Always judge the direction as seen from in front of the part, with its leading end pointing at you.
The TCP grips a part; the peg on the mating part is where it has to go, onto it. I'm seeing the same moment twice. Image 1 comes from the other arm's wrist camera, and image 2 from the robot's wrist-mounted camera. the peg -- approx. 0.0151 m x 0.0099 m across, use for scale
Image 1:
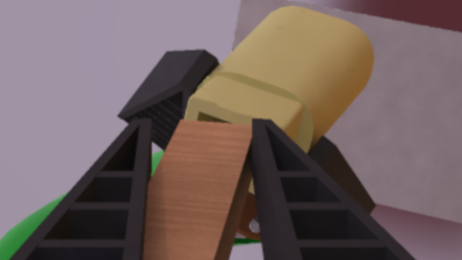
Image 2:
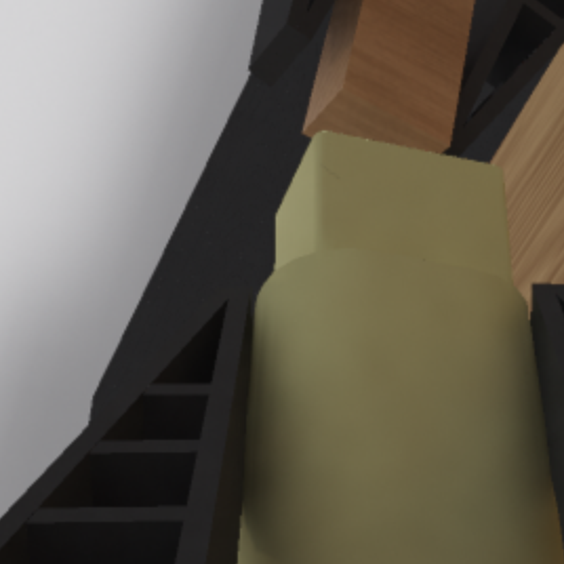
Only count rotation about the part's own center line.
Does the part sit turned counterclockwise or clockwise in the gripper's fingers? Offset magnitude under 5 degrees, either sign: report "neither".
counterclockwise
